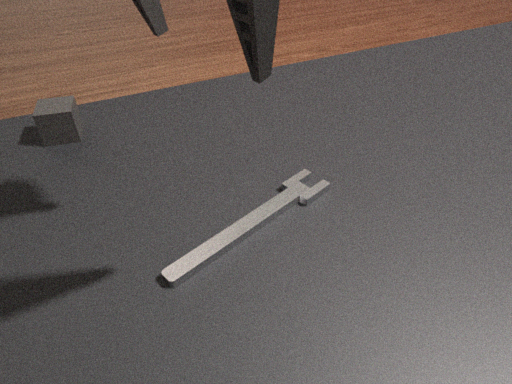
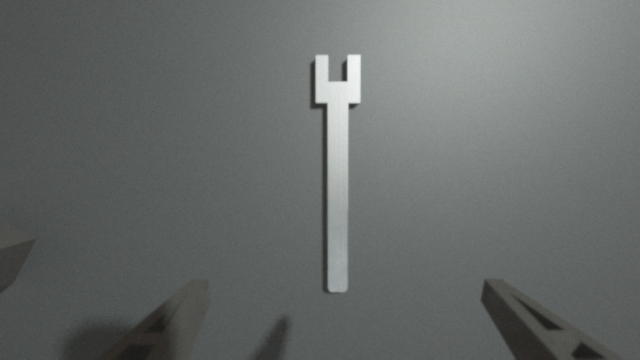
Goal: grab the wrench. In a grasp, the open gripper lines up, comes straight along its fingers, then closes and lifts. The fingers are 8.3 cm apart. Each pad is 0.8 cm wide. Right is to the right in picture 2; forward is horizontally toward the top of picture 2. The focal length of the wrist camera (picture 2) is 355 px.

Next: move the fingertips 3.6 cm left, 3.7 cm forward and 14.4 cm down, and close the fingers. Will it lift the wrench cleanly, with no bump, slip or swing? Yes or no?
No
